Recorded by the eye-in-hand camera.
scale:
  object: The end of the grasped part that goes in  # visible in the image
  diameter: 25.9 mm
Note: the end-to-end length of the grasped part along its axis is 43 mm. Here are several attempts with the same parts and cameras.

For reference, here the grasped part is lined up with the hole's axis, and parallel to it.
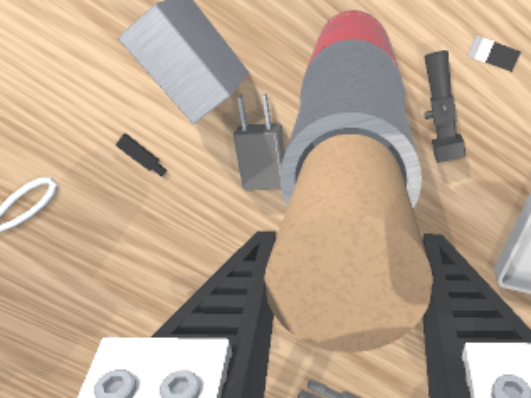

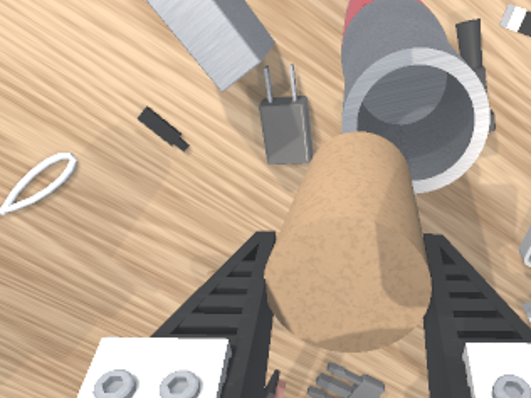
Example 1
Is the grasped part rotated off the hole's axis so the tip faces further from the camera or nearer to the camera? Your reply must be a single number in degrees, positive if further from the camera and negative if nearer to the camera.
-0.5
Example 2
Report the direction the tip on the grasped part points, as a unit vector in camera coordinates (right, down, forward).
[0.05, -0.55, 0.84]
